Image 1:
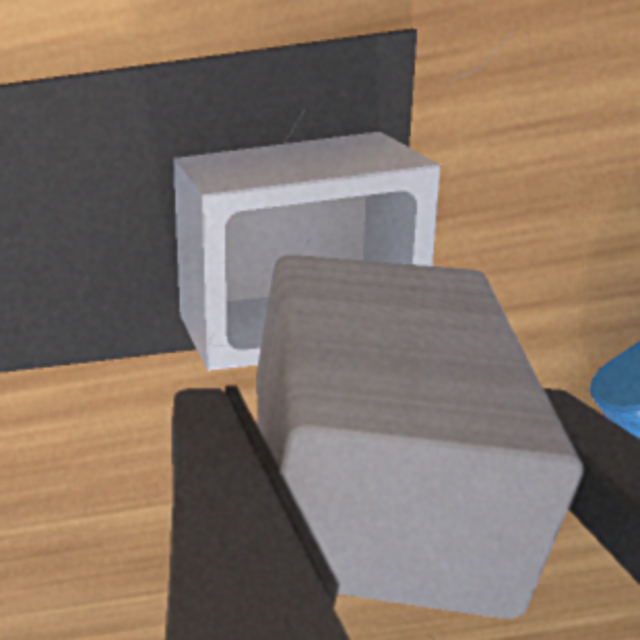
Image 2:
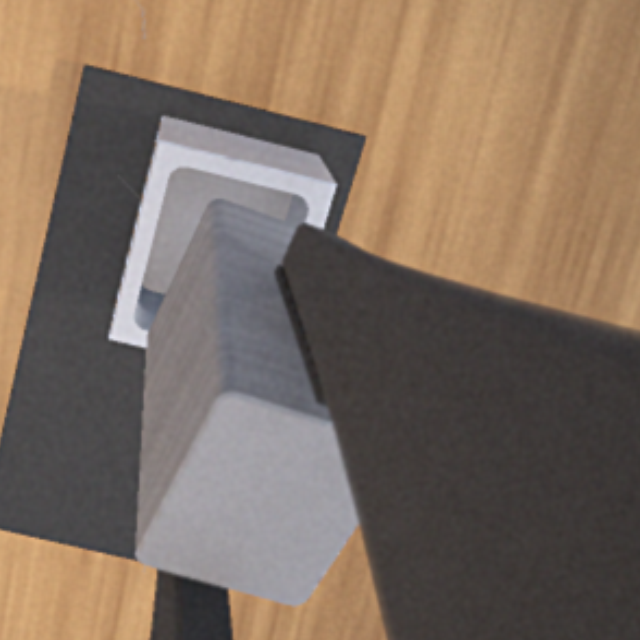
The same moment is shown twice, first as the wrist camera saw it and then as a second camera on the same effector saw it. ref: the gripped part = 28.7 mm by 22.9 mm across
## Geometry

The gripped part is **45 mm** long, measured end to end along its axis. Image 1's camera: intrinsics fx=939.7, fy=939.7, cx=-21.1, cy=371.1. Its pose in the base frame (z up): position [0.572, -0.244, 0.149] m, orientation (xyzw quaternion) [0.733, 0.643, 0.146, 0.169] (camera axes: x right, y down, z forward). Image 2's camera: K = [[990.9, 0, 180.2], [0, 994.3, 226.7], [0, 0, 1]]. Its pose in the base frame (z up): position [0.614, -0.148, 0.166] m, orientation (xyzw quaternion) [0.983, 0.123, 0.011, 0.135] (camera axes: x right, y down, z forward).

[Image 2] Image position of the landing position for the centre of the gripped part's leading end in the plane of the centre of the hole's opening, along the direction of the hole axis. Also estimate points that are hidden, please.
x=239, y=260

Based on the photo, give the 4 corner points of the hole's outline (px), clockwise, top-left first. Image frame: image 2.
x=172, y=163, x=312, y=198, x=264, y=359, x=130, y=327

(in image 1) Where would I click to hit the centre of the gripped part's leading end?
x=364, y=330

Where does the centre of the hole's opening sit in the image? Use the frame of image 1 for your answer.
x=318, y=273

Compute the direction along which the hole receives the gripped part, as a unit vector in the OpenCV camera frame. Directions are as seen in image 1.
[0.00, -0.44, 0.90]

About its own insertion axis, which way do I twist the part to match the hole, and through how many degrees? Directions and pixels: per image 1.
Counterclockwise, through 8 degrees.

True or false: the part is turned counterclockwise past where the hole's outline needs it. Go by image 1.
False

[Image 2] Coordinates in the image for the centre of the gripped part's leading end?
x=244, y=293

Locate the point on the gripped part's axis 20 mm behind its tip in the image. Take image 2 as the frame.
x=252, y=373

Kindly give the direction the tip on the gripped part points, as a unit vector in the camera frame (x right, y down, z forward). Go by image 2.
[0.00, -0.50, 0.87]

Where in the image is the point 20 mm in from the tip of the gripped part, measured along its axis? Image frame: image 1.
x=381, y=403

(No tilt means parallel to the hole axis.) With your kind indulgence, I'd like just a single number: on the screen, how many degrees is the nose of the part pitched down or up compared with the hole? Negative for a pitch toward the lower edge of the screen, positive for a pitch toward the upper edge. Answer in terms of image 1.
+6°

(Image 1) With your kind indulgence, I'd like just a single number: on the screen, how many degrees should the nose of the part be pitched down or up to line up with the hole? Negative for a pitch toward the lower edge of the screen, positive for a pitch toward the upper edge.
-6°

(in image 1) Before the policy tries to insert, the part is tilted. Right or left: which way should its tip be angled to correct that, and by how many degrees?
Left, 13 degrees

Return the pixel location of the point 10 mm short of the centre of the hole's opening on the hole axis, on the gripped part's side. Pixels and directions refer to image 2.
x=221, y=282

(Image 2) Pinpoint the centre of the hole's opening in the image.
x=219, y=264

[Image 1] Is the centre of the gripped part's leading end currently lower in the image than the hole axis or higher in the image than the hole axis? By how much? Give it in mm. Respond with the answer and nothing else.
3 mm lower

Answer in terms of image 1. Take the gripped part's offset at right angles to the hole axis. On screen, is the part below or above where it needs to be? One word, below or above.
below

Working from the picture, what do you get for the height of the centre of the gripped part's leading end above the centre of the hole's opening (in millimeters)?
17

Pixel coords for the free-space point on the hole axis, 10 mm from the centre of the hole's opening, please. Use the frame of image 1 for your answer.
x=339, y=295

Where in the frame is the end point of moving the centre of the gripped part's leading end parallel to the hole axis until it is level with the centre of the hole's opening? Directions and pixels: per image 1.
x=326, y=290

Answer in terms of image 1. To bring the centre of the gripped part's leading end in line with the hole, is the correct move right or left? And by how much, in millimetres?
2 mm left

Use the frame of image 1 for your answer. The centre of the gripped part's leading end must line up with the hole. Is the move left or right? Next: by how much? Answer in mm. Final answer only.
2 mm left

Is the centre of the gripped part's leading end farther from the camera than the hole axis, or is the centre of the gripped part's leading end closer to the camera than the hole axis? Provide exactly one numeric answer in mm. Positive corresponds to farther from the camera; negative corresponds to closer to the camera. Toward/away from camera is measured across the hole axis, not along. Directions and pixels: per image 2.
0
